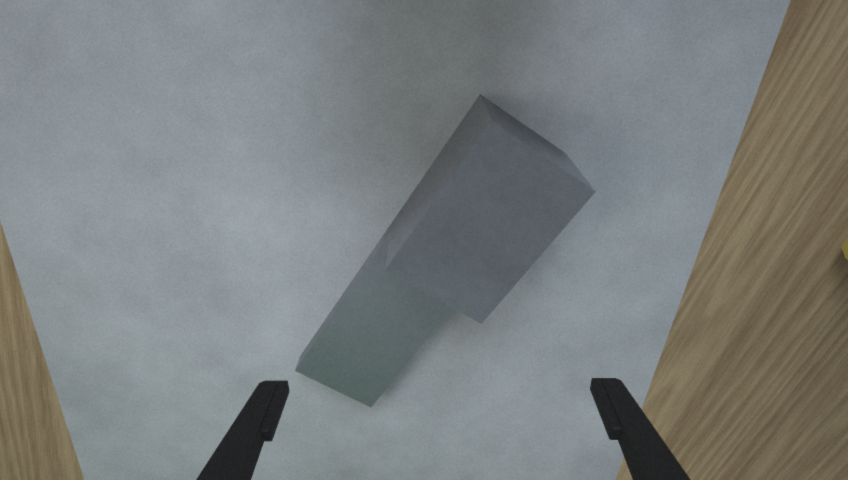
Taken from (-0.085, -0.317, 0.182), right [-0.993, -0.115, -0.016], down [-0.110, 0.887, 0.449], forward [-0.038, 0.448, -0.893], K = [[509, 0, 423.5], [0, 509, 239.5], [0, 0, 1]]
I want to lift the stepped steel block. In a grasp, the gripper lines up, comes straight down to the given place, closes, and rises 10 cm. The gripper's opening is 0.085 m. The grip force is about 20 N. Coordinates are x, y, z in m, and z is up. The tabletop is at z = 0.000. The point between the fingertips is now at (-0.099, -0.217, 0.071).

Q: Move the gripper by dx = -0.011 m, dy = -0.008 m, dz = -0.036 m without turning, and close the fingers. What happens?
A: It slips out as the fingers close.

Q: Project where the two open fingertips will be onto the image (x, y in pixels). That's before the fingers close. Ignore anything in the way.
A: (347, 296) and (597, 293)

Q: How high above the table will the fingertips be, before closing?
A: 0.035 m

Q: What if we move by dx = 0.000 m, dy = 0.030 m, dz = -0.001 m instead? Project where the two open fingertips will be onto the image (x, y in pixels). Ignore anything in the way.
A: (290, 455) and (564, 454)

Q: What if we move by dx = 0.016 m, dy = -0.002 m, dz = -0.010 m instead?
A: (243, 351) and (528, 348)

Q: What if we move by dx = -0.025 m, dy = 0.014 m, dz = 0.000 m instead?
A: (373, 428) and (661, 427)

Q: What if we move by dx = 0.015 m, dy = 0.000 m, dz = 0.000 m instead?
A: (237, 380) and (538, 377)
